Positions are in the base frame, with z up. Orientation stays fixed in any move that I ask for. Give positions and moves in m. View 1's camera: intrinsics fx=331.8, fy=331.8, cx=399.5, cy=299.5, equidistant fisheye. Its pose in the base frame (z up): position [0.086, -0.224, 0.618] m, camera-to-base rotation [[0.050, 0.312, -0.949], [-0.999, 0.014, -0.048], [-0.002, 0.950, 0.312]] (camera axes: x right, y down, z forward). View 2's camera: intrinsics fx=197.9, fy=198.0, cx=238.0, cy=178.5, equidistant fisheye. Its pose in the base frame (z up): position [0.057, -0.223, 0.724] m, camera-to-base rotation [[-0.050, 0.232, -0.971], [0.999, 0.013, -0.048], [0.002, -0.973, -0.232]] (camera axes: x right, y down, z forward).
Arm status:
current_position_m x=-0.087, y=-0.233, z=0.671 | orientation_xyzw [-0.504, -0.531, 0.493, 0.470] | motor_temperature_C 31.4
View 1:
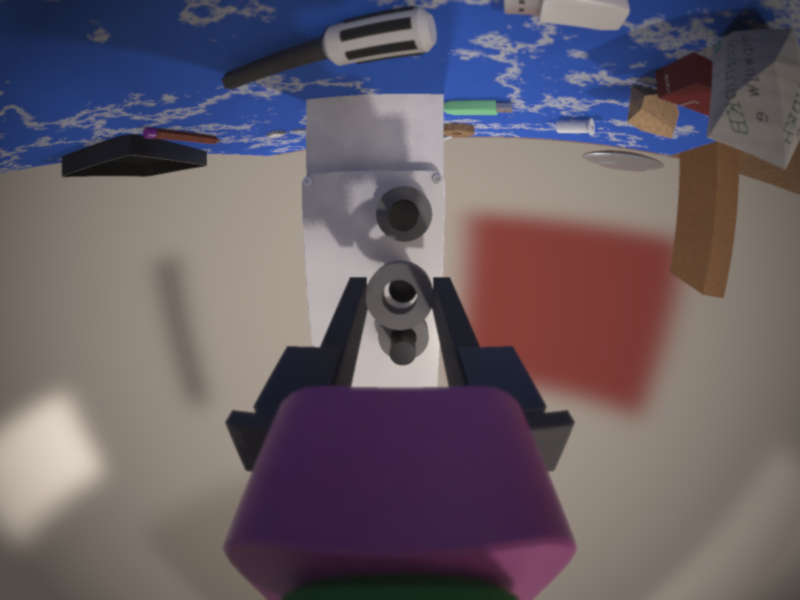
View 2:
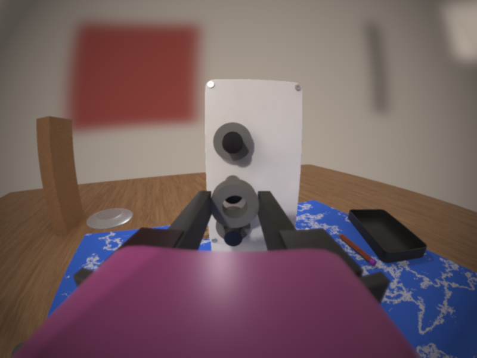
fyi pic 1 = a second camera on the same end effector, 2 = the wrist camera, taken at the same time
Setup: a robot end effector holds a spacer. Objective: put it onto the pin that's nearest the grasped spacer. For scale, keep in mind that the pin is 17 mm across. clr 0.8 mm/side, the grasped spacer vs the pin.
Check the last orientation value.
[-0.504, -0.531, 0.493, 0.470]
